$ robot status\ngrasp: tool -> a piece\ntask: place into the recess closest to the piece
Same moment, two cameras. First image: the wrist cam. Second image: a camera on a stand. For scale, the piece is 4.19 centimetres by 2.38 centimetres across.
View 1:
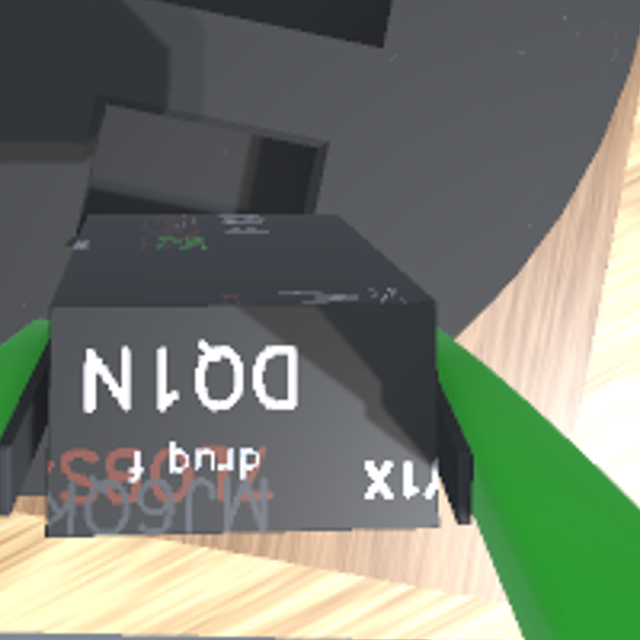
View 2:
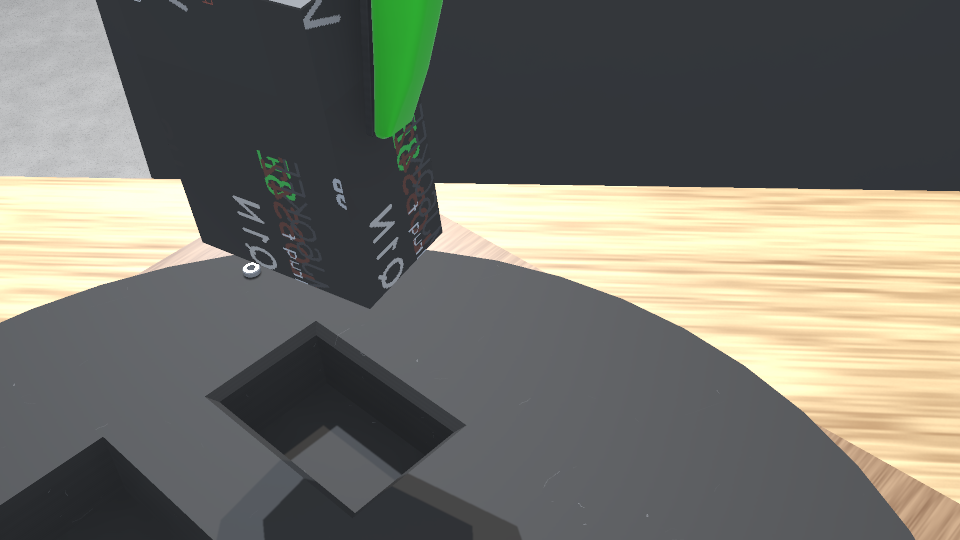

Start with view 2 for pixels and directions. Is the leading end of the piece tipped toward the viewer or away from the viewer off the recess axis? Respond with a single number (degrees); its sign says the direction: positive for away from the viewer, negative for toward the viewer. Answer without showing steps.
+1
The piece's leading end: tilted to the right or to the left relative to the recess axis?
right
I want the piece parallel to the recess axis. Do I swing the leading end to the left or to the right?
left
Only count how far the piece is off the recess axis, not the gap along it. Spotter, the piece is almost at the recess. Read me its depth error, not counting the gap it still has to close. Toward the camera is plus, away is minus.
-6 mm
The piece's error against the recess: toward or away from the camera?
Away
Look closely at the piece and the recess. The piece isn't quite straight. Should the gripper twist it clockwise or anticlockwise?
clockwise
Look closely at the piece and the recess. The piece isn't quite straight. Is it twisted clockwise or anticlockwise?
anticlockwise
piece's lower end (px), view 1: (212, 286)
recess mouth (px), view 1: (197, 192)
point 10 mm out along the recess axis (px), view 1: (199, 201)
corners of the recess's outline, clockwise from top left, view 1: (103, 104), (318, 149), (291, 280), (75, 237)
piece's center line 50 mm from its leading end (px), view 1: (236, 382)
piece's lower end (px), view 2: (321, 238)
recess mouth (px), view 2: (332, 410)
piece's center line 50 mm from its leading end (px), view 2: (263, 13)
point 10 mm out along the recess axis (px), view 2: (325, 378)
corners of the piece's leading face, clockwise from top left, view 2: (202, 243), (279, 176), (442, 233), (370, 310)
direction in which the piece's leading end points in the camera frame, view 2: [0.09, 0.74, 0.66]
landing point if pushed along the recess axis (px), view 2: (351, 384)
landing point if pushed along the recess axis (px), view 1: (203, 232)
